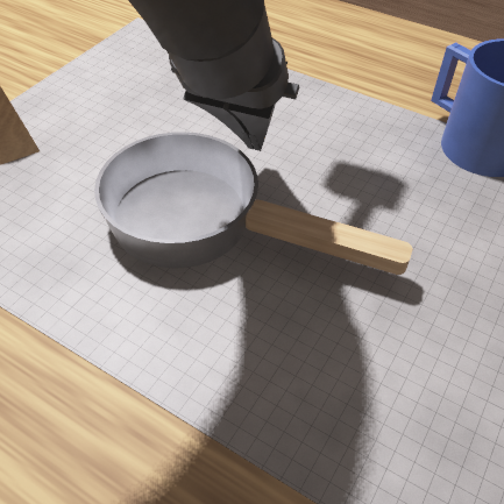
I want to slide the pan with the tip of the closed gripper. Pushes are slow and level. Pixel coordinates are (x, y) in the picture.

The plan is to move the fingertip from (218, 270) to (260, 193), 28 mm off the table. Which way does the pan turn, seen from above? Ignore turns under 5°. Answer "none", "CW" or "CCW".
CCW

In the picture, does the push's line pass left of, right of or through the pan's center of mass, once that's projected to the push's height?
Right of it
